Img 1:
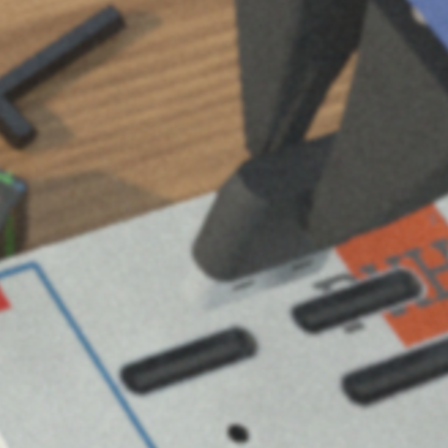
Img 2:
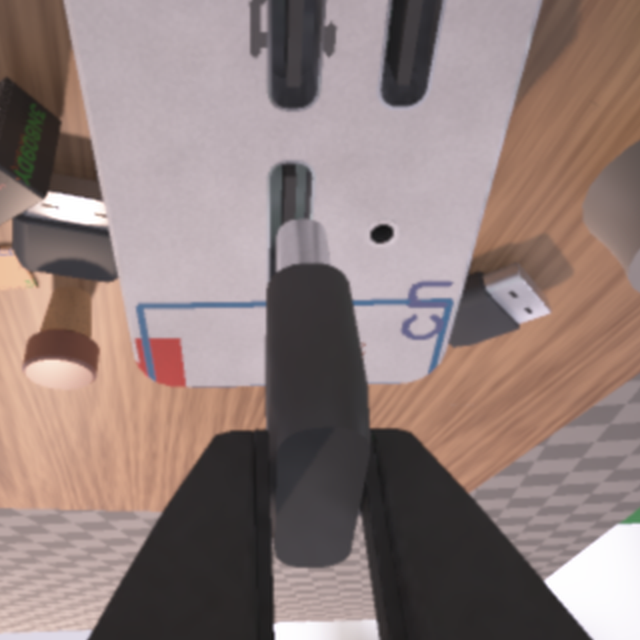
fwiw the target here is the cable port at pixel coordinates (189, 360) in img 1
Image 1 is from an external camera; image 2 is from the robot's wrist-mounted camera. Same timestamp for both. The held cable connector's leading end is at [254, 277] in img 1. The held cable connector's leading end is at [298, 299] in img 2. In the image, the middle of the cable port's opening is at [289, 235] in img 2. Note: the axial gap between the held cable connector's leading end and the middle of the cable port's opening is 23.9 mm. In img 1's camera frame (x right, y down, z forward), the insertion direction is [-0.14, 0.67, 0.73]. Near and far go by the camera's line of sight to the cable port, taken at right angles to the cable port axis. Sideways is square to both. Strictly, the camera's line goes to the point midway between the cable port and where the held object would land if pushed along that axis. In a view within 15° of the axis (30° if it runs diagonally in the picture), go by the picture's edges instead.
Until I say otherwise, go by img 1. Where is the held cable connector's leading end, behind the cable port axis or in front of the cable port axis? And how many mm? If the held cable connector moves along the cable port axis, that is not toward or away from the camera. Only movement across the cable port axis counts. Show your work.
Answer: Img 1: leading end at [254, 277], cable port at [189, 360]
Img 2: leading end at [298, 299], cable port at [289, 235]
Let g be the gap along the axis, d the offset away from img 1's camera, and s the offset to the right in img 1
s ≈ 3.5 mm
In img 1 it looks 18.6 mm out along the axis: 0.61 g + 0.79 d = 18.6
In img 2 it looks 9.5 mm out along the axis: 0.6 g - 0.69 d - 0.4 s = 9.5
Solving: g = 24.0 mm, d = 5.0 mm
Answer: 5.0 mm behind

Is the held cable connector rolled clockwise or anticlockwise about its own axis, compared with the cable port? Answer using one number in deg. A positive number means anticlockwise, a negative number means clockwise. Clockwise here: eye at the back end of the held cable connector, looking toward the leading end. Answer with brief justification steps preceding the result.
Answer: Across its leading end, its midline runs from [243, 263] to [264, 292]
Matched to the cable port, that would run from [243, 263] to [264, 292]
So it's rolled about 0°
Answer: 0
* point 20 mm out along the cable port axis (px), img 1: [220, 299]
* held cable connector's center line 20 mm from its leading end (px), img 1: [288, 211]
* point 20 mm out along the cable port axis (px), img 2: [296, 311]
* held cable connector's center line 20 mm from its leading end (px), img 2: [308, 406]
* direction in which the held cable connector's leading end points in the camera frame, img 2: [-0.01, -0.69, 0.73]
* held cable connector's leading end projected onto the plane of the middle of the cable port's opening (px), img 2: [290, 207]
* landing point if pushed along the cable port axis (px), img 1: [216, 351]

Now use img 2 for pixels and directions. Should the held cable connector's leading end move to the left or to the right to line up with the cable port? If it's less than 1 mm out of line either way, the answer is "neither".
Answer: neither
